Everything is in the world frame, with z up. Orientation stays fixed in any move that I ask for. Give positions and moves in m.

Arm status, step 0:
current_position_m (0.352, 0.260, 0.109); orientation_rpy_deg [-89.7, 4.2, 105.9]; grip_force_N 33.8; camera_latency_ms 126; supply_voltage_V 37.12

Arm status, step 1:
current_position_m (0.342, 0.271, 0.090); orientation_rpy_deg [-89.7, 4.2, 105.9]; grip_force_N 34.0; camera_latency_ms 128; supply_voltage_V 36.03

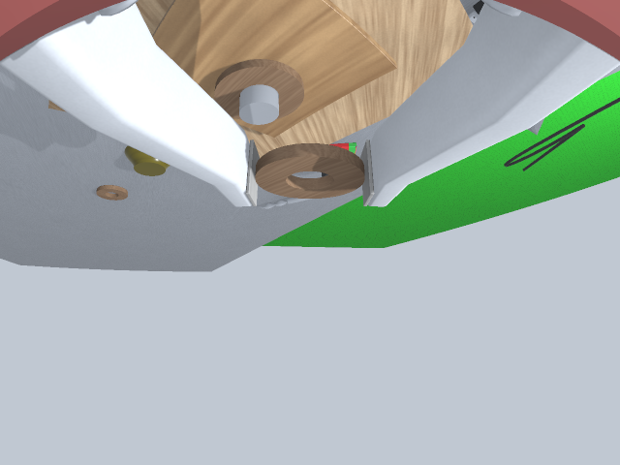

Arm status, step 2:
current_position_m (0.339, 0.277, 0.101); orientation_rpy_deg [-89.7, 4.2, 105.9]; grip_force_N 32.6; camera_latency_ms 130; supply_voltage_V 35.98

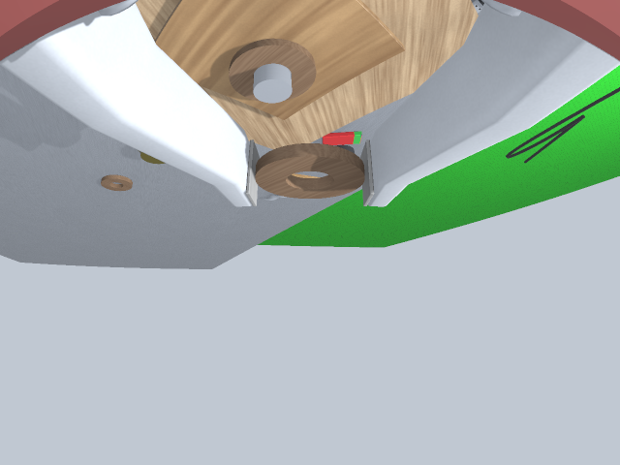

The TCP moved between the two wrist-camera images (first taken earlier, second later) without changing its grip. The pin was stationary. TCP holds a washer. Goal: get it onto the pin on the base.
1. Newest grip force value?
32.6 N

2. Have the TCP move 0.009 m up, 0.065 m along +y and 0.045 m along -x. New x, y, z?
(0.294, 0.342, 0.110)

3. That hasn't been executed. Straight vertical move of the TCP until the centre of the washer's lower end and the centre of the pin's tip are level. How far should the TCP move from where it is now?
(0.000, 0.000, -0.044)
